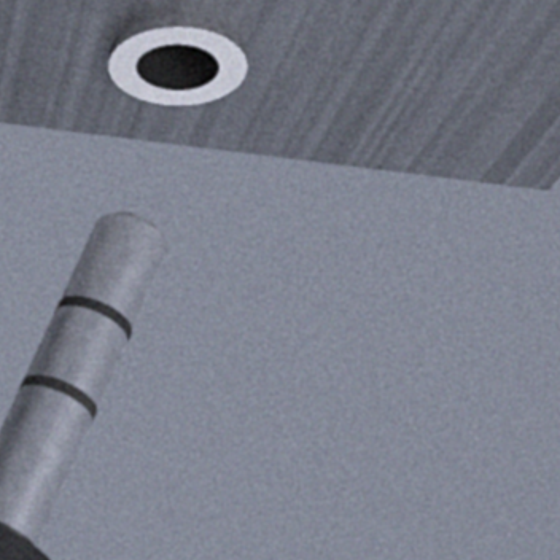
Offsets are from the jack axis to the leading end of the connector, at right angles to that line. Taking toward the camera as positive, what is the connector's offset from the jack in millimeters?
-3.0 mm
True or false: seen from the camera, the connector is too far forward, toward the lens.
False
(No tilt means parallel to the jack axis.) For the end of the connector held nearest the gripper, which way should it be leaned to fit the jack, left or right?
right
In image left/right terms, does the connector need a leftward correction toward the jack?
No
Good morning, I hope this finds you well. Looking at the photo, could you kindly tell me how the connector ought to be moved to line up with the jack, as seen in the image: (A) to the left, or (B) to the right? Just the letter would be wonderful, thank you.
B
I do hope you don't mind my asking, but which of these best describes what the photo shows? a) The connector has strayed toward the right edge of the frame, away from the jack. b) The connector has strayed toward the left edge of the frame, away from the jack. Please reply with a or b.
b
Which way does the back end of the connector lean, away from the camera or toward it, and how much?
Toward the camera, 3 degrees.
